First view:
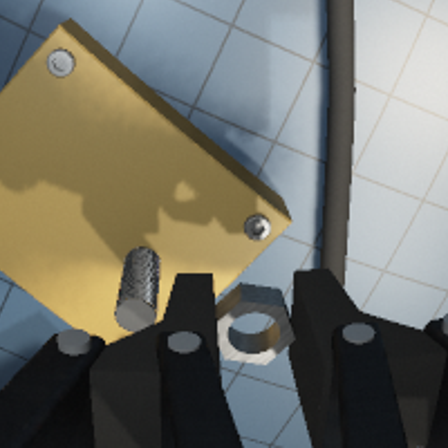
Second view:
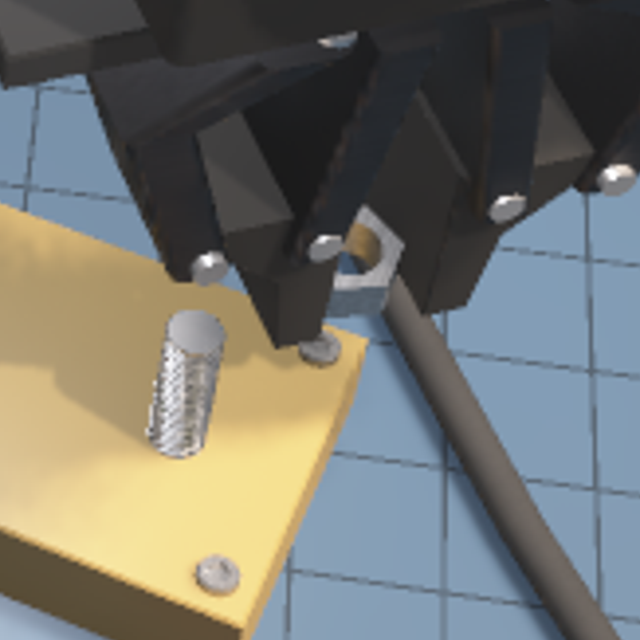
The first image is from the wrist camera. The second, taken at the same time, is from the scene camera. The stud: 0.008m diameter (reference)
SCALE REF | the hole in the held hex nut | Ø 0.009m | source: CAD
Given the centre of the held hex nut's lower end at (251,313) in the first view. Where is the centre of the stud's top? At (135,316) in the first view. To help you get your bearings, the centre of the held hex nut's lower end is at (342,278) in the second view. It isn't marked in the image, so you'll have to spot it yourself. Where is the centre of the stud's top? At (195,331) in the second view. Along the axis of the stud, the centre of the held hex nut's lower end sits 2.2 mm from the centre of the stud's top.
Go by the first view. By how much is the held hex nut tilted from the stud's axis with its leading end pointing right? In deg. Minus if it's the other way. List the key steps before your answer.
Leading end at (251,313)
10 mm back along its center line: (254,344)
If it were straight, that would be at (257,342)
The difference has a component of 2.6 px left
At about 6.01 px/mm, that's 2.6 / 6.01 = 0.4 mm
Its rear end leans asin(0.4 / 10) = 2° that way, so its leading end points right
Answer: 2

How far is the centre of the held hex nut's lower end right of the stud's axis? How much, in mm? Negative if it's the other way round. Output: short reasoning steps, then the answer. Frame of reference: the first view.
Leading end at (251,313), stud at (135,316)
Gap along the axis ≈ 2.2 mm
Pushed straight on, it lands at (250,308)
Its miss has a component of 115.7 px right
Scale that way ≈ 5.51 px/mm
Offset = 115.7 / 5.51 = 21.0 mm
Answer: 21.0

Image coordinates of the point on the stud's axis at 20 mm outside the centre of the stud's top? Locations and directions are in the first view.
(127,377)

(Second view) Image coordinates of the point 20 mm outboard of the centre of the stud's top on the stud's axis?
(213,236)

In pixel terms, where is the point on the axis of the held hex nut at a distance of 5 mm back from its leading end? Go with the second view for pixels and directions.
(346,256)

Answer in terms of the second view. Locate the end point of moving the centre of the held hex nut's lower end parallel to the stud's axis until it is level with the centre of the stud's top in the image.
(339,288)

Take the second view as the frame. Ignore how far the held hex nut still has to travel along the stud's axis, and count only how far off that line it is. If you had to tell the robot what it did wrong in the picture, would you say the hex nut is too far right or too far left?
I'd say it's too far right.

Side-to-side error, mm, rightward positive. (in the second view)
17.0 mm
